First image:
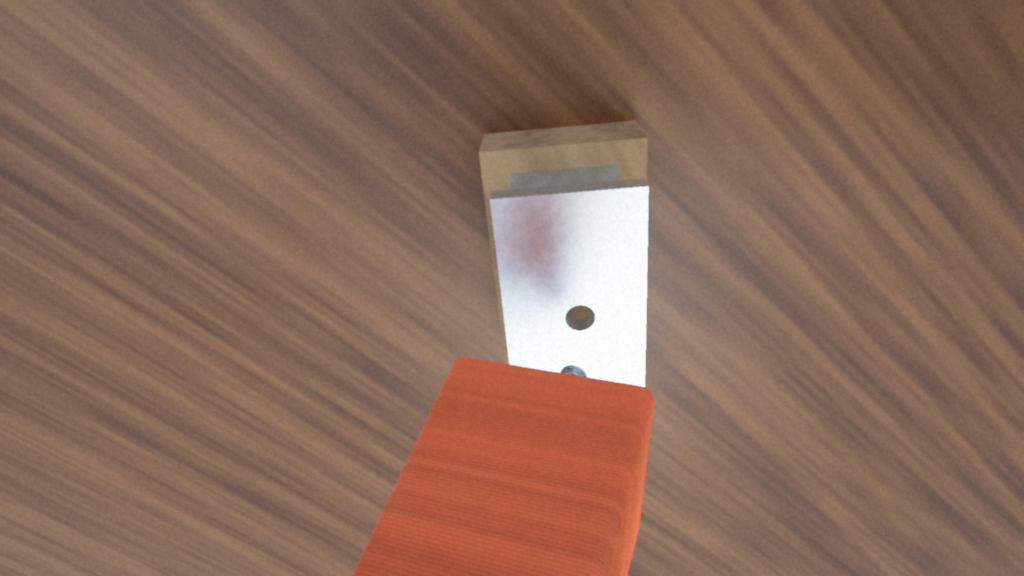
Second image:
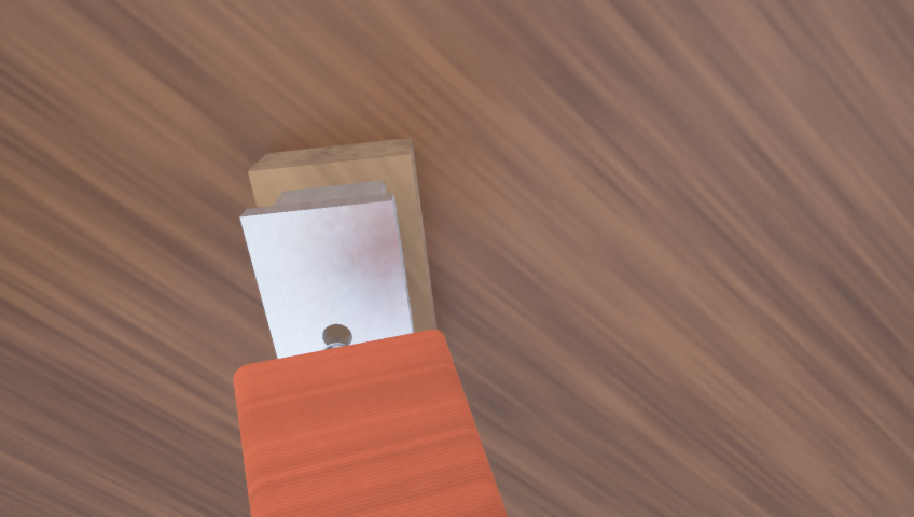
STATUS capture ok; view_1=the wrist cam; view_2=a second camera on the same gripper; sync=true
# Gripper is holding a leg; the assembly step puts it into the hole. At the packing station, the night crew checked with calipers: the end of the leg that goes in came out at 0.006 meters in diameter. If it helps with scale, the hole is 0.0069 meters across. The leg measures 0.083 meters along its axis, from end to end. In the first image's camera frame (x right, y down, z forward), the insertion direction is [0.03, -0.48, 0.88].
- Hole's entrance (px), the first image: (580, 318)
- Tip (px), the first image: (573, 375)
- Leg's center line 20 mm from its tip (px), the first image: (551, 440)
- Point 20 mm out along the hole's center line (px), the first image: (587, 372)
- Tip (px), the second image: (335, 354)
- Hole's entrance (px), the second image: (337, 336)
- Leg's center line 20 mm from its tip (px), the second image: (350, 418)
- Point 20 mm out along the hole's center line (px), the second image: (323, 390)
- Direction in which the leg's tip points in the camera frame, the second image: [-0.31, -0.41, 0.86]
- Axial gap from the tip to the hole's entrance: 14.8 mm
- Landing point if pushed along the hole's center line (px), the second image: (344, 317)
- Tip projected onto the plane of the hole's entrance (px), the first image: (569, 336)
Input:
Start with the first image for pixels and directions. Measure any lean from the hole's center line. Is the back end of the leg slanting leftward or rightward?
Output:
It slants leftward.
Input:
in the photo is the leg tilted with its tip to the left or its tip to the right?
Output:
right
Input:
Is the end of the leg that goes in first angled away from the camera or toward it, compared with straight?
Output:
away
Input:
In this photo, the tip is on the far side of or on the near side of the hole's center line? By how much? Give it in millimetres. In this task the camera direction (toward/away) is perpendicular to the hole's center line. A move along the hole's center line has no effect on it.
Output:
Far side, 4.6 mm
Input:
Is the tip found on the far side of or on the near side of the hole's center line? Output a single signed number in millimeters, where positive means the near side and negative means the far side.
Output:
-4.6
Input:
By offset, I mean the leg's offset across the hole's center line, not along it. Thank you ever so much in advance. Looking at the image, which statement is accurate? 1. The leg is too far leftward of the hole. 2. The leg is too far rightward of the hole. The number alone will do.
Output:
1
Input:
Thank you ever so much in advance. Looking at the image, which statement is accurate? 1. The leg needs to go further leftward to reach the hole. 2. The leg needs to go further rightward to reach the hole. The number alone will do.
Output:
2
